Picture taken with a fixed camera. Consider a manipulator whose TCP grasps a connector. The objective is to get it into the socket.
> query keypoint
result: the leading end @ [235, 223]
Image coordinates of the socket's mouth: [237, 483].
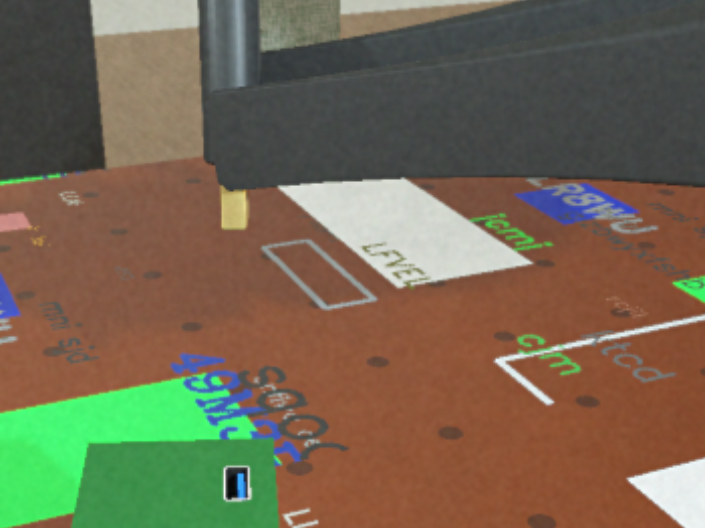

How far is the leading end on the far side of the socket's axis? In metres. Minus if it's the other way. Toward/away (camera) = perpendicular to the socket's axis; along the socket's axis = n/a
0.001
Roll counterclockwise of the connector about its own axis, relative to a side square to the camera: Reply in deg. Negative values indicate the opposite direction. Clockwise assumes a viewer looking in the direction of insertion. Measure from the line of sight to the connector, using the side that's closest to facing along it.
-4
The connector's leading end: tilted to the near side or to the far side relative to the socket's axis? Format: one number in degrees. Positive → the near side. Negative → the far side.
10
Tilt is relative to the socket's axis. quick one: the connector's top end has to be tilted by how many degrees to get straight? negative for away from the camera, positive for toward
+10°
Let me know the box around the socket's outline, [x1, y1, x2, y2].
[226, 467, 248, 499]
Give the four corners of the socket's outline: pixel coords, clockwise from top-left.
[226, 468], [247, 467], [248, 498], [226, 499]
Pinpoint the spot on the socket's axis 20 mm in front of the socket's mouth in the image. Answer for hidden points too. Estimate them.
[234, 403]
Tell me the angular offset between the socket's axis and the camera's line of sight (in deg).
56
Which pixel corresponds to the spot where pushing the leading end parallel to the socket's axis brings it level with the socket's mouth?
[243, 480]
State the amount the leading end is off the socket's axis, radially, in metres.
0.002
